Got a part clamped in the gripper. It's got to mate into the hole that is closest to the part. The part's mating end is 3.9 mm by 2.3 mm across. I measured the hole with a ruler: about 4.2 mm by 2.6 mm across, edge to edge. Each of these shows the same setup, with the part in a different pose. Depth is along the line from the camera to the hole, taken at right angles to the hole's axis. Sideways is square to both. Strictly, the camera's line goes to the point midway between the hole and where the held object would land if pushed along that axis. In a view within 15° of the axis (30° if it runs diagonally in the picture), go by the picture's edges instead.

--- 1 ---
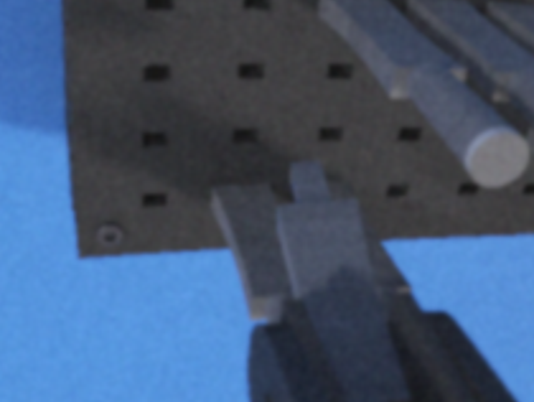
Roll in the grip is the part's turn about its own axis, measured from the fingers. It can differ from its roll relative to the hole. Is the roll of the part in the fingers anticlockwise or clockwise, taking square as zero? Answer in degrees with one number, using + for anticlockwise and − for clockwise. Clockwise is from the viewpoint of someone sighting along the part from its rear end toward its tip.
9
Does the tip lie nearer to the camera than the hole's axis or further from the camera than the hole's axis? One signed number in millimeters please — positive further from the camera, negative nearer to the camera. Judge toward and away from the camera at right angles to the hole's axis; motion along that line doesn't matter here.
3.0
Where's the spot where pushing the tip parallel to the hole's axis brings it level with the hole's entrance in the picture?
(258, 86)

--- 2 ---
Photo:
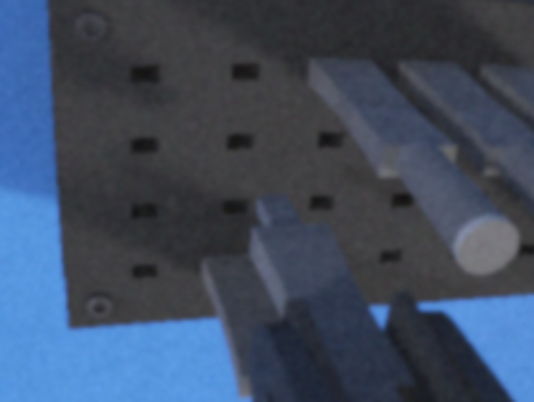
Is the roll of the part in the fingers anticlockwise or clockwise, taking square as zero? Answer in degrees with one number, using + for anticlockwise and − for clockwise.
0
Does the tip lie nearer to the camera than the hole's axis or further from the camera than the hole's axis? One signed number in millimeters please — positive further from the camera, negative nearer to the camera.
0.0
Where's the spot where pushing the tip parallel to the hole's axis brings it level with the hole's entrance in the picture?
(240, 141)

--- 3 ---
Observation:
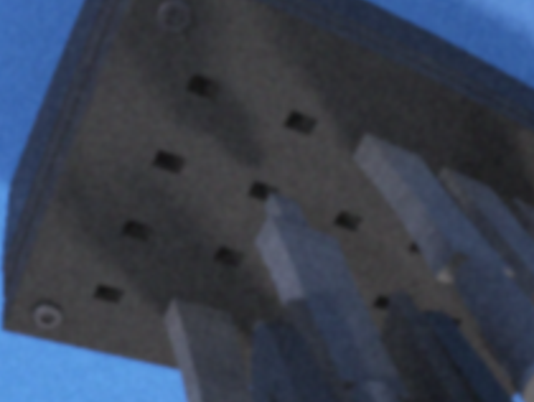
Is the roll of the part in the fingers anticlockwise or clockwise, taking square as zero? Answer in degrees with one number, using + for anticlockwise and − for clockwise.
-22
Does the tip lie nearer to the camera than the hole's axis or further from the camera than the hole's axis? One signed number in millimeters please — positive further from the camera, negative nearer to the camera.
-1.1
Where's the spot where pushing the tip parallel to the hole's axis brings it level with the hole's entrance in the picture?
(269, 182)

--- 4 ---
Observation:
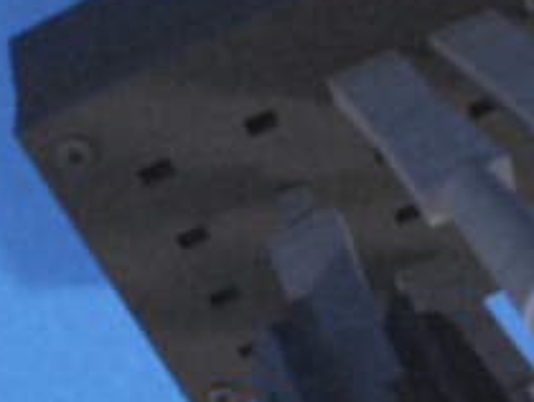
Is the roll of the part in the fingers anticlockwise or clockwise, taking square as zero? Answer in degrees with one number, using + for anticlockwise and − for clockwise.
32
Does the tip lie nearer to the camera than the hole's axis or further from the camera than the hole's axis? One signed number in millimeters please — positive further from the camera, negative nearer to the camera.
0.1
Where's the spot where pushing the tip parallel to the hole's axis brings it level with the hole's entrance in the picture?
(291, 193)

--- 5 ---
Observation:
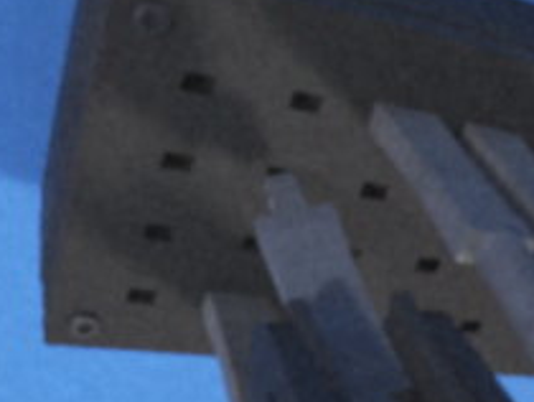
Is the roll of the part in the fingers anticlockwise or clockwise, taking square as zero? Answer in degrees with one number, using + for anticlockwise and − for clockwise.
12
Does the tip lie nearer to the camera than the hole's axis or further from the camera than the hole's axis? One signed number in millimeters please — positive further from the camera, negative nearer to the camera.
-2.0
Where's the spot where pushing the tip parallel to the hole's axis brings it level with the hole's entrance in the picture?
(272, 166)

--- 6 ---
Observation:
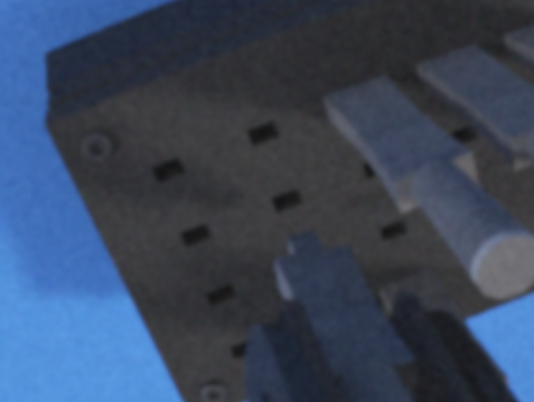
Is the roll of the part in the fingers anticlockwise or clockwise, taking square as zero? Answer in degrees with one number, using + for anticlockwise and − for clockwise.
10
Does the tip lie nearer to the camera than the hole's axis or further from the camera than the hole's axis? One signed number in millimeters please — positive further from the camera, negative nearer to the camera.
0.8
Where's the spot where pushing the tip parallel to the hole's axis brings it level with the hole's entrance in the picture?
(285, 206)
